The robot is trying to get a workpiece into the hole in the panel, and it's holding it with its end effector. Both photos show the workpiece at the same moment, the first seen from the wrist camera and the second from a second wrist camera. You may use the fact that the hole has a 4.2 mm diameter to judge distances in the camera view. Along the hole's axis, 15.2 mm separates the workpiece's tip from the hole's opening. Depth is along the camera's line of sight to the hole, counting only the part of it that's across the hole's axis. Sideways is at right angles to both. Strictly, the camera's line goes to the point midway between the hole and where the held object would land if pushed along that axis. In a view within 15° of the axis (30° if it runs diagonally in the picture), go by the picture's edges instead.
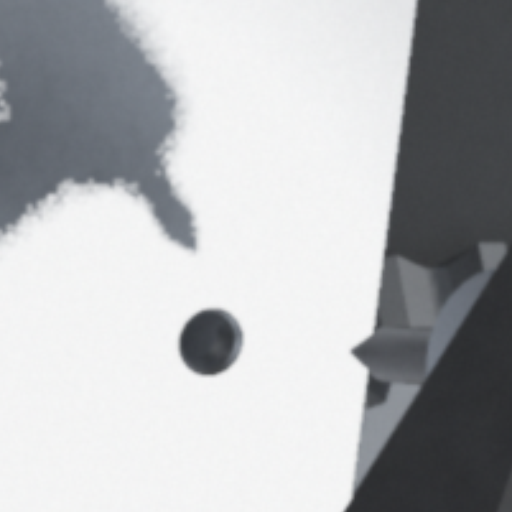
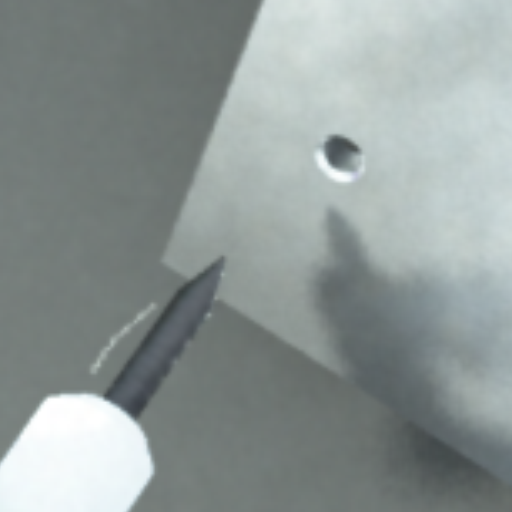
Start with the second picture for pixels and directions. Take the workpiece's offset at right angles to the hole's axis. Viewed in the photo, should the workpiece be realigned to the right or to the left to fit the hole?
Right
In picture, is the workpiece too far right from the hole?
No
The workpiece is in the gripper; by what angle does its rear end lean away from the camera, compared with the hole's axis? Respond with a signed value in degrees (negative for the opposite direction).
10
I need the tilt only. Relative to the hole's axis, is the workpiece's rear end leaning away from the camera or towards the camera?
Away
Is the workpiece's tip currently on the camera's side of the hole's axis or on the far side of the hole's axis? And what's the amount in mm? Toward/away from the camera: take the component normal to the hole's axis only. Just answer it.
Far side, 3.3 mm
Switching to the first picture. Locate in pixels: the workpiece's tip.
(352, 351)
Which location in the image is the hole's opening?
(211, 342)
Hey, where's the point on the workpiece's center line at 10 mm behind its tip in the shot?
(420, 356)
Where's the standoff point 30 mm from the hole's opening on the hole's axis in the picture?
(401, 445)
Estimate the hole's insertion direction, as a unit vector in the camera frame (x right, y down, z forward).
[-0.53, -0.26, 0.81]
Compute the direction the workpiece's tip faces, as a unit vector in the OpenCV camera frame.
[-0.53, -0.07, 0.84]
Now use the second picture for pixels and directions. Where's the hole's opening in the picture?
(340, 158)
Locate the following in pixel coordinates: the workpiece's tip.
(224, 258)
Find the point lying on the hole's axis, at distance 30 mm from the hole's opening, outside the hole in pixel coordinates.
(182, 364)
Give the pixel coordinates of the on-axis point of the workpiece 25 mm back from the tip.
(80, 465)
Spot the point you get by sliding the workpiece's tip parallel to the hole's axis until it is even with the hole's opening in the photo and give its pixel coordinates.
(300, 159)
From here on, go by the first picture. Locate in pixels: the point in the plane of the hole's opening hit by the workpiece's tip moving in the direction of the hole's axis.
(259, 305)
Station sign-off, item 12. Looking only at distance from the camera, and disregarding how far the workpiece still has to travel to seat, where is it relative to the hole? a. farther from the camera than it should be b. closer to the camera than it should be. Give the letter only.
a
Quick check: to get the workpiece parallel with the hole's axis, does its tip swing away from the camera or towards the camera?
Towards
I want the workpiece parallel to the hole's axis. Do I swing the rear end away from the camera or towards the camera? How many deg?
Away, 5 degrees
